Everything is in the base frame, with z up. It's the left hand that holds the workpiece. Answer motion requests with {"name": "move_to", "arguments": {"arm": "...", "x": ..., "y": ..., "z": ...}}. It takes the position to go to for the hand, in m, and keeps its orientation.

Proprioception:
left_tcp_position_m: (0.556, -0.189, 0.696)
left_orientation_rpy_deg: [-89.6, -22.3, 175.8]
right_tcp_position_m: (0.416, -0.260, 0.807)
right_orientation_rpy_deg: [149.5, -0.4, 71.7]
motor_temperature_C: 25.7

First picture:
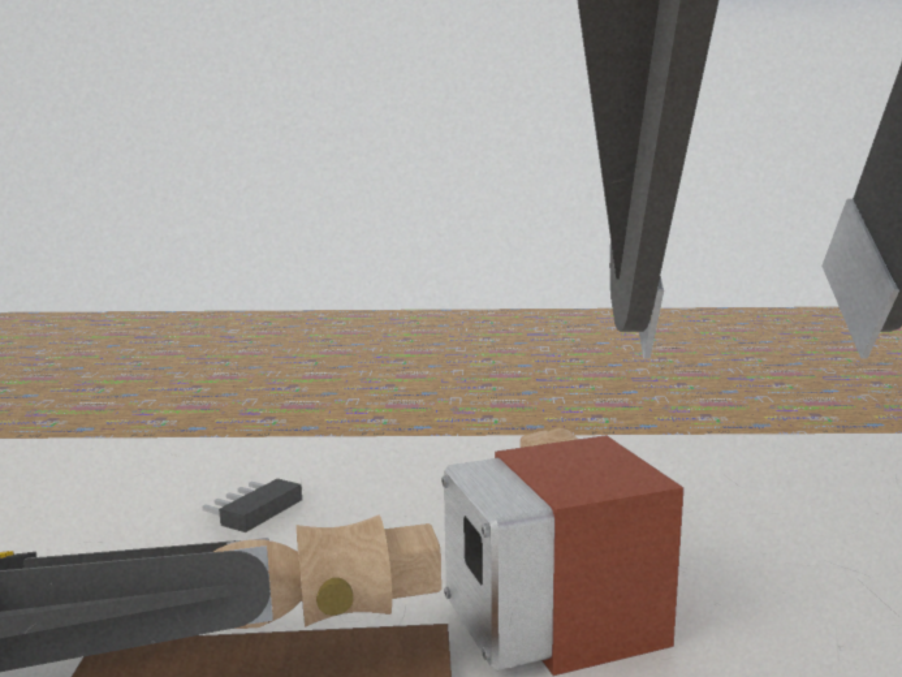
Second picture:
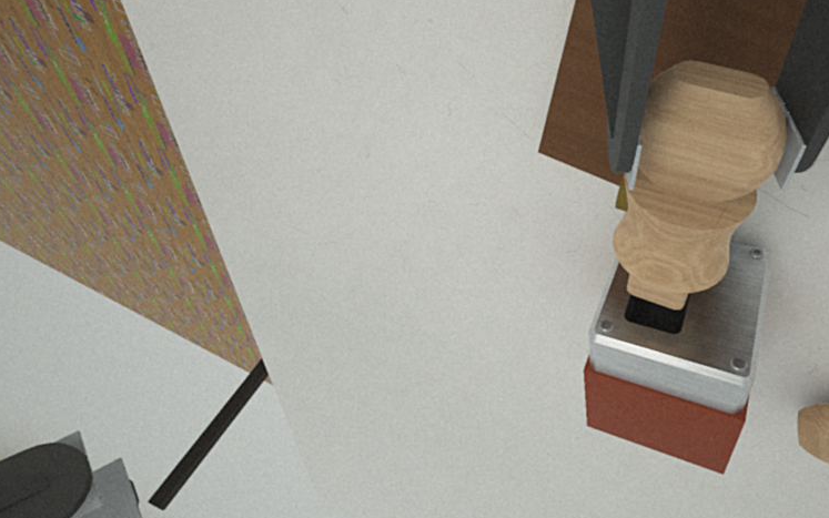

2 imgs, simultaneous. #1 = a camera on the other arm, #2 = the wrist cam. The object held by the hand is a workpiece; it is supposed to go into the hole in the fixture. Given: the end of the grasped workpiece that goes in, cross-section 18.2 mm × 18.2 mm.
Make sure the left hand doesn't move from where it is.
{"name": "move_to", "arguments": {"arm": "left", "x": 0.556, "y": -0.189, "z": 0.696}}
